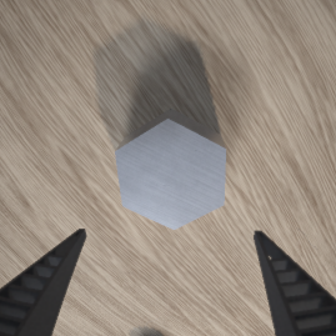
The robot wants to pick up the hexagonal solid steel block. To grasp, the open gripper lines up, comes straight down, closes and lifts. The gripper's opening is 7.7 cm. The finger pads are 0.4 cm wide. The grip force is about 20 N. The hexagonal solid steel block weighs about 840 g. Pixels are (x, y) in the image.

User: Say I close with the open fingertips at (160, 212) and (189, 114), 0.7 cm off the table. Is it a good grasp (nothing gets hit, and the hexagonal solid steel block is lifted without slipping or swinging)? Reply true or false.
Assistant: true
